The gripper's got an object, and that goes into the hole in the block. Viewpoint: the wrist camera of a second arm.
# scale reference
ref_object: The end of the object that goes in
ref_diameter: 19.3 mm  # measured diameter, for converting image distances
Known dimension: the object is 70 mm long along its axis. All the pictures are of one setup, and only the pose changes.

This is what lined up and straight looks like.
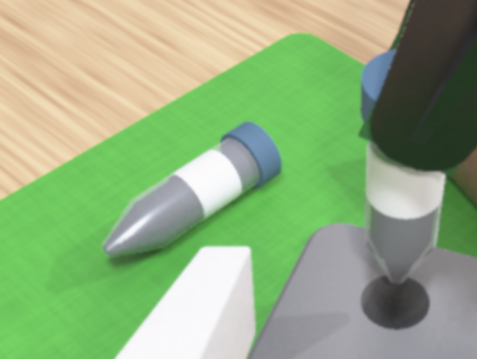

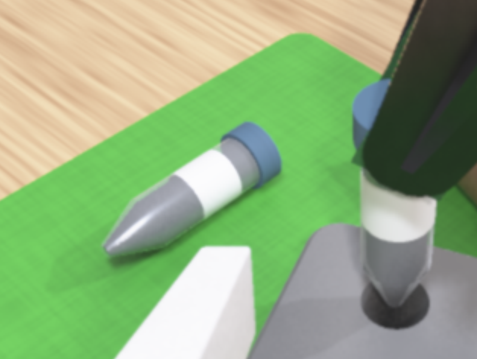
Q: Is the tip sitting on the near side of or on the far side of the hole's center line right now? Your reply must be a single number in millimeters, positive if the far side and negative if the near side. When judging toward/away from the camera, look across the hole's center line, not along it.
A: 0.0

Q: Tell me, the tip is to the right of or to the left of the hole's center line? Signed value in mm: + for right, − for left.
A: -0.2

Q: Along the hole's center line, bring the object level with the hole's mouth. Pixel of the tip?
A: (394, 301)

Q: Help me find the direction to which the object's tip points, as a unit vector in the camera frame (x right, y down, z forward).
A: [-0.01, 0.72, 0.69]

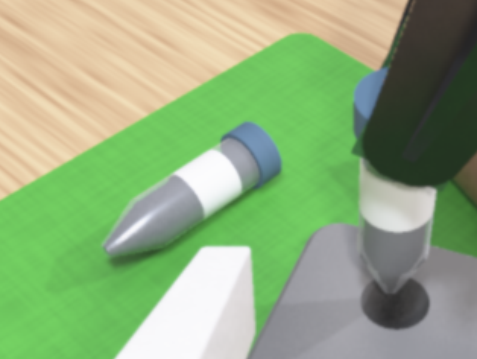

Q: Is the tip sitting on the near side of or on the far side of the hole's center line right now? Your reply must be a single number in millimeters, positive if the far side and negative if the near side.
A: 1.4

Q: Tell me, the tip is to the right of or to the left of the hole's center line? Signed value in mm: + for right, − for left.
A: -1.7

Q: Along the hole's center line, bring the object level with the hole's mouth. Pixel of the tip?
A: (389, 297)

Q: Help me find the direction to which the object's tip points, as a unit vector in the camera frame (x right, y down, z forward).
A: [-0.03, 0.69, 0.72]

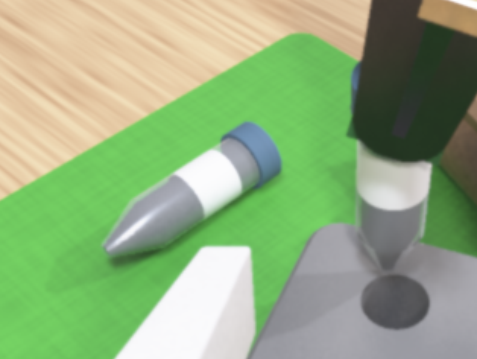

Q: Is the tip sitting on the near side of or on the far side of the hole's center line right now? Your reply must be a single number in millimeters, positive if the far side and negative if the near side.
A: 10.6

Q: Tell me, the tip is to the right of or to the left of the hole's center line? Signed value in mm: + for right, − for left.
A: -3.1

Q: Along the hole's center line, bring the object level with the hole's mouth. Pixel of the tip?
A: (386, 272)

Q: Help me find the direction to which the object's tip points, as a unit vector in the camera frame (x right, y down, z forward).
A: [-0.03, 0.69, 0.72]

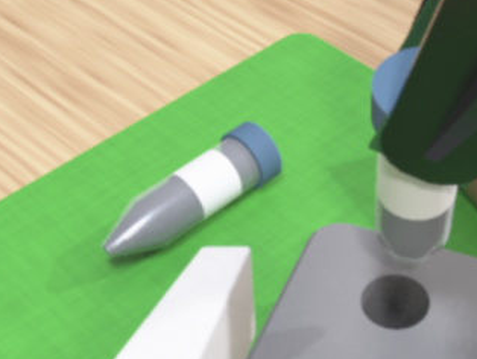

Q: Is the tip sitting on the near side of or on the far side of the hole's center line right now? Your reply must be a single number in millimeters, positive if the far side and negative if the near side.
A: -0.3

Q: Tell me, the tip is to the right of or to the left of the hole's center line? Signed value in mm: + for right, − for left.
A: 2.8

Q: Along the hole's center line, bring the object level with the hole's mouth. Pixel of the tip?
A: (404, 303)

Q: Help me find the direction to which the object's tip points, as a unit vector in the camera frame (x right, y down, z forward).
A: [-0.02, 0.59, 0.81]

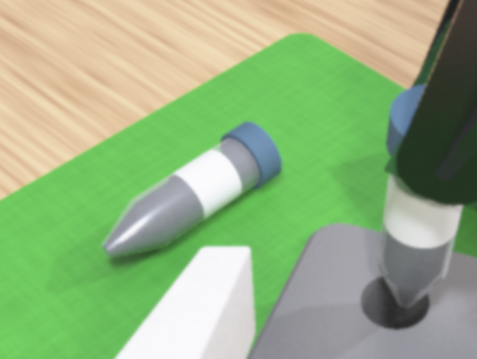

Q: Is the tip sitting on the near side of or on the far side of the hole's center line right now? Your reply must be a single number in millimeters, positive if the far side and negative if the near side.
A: -0.5

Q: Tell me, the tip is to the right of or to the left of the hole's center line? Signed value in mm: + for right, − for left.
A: 3.0

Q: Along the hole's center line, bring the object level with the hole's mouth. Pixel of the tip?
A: (405, 303)

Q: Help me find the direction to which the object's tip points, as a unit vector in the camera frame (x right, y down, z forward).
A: [-0.09, 0.69, 0.72]

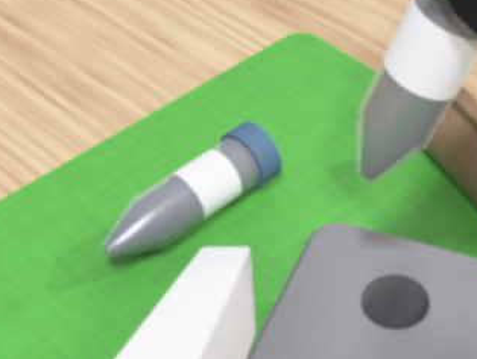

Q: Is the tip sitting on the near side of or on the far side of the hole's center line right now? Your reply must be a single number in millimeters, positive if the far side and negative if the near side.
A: 7.0

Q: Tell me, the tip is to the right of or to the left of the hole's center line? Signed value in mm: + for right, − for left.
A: -9.8

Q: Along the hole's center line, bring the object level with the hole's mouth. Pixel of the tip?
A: (362, 280)

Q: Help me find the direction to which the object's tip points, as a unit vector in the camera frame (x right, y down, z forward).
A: [-0.38, 0.69, 0.62]
